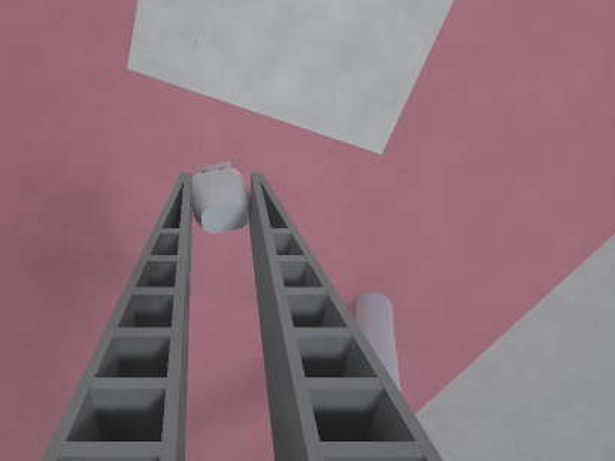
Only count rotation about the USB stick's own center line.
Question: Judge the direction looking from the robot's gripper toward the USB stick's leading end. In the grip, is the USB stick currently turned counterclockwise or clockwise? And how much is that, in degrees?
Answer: counterclockwise, 8°

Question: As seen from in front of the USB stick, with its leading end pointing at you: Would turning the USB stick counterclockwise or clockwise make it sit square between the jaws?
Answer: counterclockwise
